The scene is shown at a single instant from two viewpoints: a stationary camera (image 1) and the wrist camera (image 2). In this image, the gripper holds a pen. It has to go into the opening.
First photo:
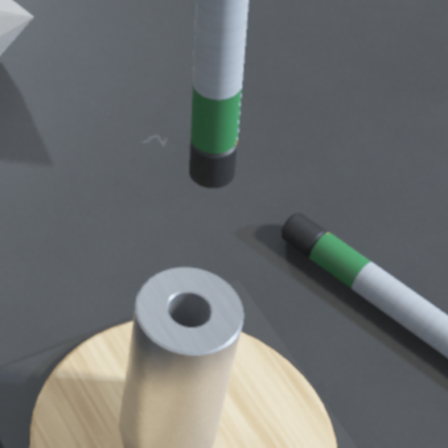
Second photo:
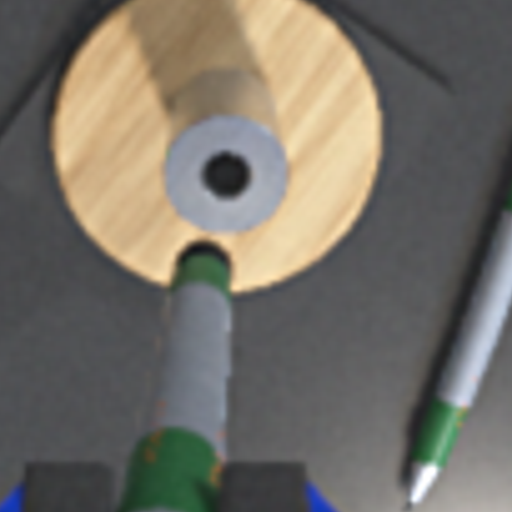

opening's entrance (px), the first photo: (189, 309)
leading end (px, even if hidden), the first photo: (211, 175)
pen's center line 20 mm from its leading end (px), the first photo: (216, 91)
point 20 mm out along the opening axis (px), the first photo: (201, 243)
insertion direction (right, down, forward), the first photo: [-0.03, 0.68, 0.73]
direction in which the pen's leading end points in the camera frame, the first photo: [0.05, 0.69, 0.72]
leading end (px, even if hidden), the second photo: (203, 265)
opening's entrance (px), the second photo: (226, 175)
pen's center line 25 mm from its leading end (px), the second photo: (195, 322)
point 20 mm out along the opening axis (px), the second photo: (227, 212)
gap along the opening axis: 42.3 mm
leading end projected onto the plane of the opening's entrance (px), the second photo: (206, 178)
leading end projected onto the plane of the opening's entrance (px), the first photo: (184, 322)
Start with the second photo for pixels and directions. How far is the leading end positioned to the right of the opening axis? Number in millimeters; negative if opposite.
-3.3
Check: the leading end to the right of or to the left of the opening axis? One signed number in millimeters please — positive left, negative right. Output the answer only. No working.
3.3
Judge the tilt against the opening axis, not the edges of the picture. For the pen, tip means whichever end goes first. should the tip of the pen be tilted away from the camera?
no
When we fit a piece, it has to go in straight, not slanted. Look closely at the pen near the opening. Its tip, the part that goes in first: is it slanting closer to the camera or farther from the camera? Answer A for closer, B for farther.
B
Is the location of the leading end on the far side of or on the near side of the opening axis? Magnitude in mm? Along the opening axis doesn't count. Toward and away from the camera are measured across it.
far side, 0.4 mm
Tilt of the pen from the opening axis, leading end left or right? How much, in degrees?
right, 2°
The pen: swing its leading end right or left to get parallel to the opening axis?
left
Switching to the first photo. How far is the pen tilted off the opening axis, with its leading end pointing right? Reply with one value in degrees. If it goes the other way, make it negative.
5
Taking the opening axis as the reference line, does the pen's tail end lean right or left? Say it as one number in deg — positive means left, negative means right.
5
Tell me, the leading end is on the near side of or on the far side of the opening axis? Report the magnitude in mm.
near side, 3.3 mm
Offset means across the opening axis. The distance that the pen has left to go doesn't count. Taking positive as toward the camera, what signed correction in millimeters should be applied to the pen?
-3.3 mm
